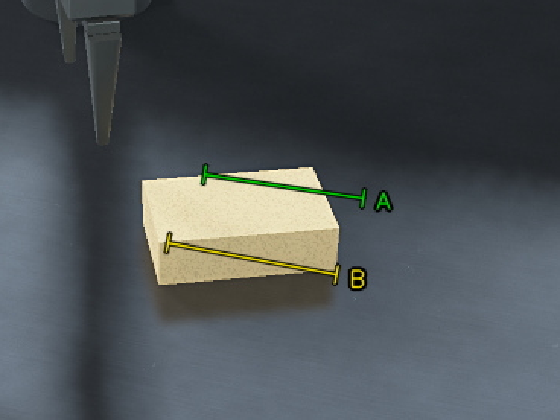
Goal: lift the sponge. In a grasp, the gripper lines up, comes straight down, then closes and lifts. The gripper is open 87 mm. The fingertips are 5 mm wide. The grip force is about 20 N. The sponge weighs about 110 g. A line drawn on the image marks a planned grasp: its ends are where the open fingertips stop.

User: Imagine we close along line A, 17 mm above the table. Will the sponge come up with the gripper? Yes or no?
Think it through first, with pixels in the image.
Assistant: Open fingertips: (204, 174) and (363, 198)
Way in: clear.
The fingers overlap it by 9 mm from their tips.
They meet a corner or a slope.
That's too steep for friction to hold.
Answer: No
